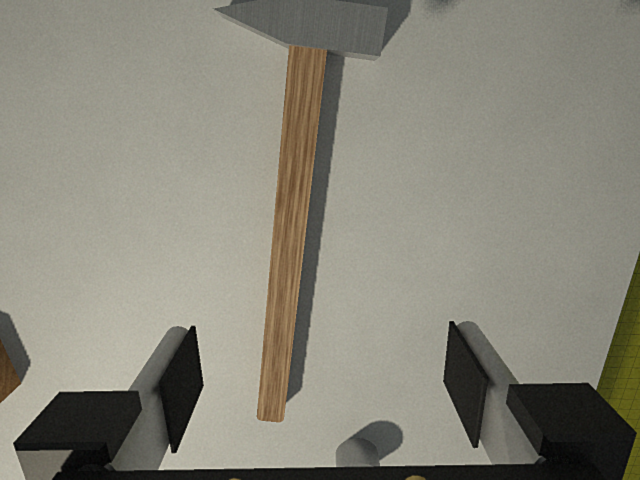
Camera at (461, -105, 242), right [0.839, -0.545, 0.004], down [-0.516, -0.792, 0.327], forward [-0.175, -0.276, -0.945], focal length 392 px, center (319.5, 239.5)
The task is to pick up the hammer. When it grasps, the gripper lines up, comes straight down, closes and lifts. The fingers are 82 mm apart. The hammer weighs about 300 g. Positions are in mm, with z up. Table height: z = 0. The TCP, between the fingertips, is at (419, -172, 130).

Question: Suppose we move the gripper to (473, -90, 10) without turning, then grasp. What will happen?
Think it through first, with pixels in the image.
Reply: Open fingertips: (246, 68) and (398, 66)
Their height above the table: 10 mm
Way in: clear.
The fingers overlap it by 12 mm from their tips.
Width at the pads: 52 mm
Once gripped, the pads press on it about 10° from head-on.
Weight: about 300 g
Center of mass: (310, 71), 9 mm horizontally from the middle of where it's gripped
The pads can hold that.
Answer: It's held firmly, and lifts cleanly.

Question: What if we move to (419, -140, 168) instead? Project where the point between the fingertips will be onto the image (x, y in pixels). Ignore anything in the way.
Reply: (246, 353)

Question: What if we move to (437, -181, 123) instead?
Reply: (379, 334)
